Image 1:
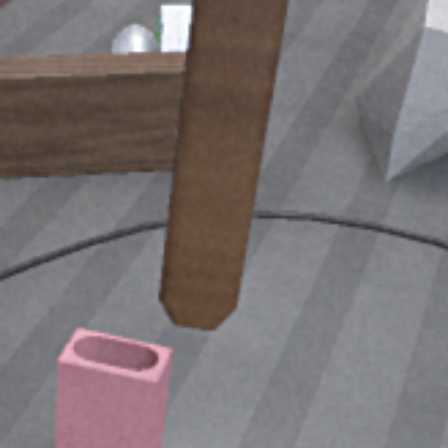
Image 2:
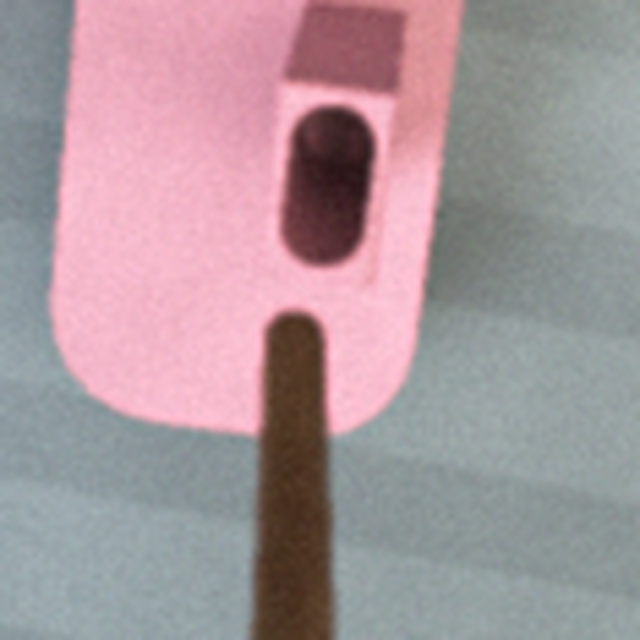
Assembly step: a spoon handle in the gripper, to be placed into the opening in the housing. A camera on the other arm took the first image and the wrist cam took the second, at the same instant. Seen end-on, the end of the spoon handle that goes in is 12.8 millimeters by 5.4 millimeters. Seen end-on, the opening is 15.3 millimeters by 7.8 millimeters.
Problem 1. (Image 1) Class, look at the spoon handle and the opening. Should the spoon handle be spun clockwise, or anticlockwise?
clockwise

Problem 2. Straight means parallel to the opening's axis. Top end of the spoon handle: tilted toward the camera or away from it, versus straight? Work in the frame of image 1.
Away

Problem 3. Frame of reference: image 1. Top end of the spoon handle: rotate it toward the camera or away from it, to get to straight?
Toward

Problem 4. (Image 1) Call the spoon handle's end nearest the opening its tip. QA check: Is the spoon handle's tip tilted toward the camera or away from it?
The tip is tilted 3.7° toward the camera.

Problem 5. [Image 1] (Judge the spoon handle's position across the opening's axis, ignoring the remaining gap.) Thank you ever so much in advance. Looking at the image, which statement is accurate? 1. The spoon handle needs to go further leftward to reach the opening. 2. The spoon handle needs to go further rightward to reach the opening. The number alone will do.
1

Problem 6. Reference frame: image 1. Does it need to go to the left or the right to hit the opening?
left

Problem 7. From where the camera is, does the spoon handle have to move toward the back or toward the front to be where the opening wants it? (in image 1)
back

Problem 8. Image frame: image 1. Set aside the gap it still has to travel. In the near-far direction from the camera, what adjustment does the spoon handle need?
Move it farther from the camera.
